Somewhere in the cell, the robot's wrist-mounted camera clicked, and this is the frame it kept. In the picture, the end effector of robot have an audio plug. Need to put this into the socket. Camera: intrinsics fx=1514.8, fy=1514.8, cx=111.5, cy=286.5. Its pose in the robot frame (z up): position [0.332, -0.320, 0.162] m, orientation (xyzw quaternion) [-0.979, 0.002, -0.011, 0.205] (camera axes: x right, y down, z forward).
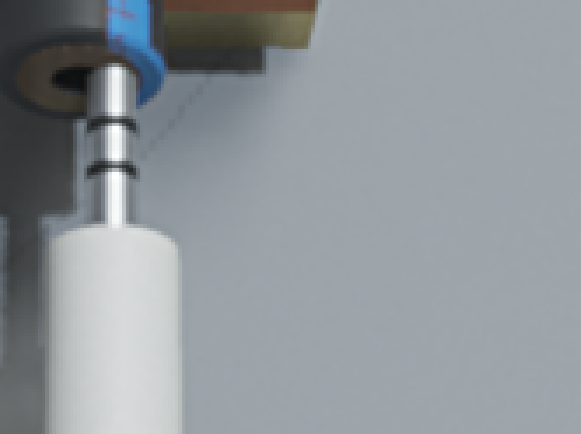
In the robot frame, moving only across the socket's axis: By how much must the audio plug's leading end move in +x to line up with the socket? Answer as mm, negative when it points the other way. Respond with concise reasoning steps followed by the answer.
Move right ≈ -2.3 mm, along [1.00, -0.01, 0.01]
Move away from the camera ≈ 1.0 mm, along [0.01, 0.00, -1.00]
x: -2.3 × 1.0 + 1.0 × 0.01 = -2.3 mm
Final answer: -2.3
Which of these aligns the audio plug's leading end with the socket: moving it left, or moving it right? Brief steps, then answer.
Tip at [111, 74], socket at [79, 79]
Gap along the axis ≈ 0.1 mm
Pushed straight in, it lands at [111, 72]
Its miss has a component of 32.6 px right
Scale that way ≈ 14.16 px/mm
Offset = 32.6 / 14.16 = 2.3 mm
Final answer: Left
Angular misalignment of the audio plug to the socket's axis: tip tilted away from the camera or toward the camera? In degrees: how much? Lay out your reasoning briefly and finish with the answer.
If it were straight, the audio plug would be seen about 58° from end-on
It's seen about 58° from end-on
Its rear end leans 58 - 58 = 0°
Final answer: 0°
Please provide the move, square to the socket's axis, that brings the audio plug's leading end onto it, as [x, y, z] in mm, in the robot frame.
[-2.3, 0.0, -1.1]
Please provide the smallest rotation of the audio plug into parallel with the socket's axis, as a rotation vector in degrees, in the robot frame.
[0, 0, 0]
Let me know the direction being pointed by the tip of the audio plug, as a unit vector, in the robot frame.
[0.01, 1.00, 0.00]
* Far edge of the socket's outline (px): [79, 94]
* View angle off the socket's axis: 59°
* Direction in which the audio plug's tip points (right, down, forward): [0.00, -0.92, 0.40]
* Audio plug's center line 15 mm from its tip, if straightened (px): [111, 268]
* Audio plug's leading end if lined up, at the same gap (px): [79, 81]
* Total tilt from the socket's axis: 0°
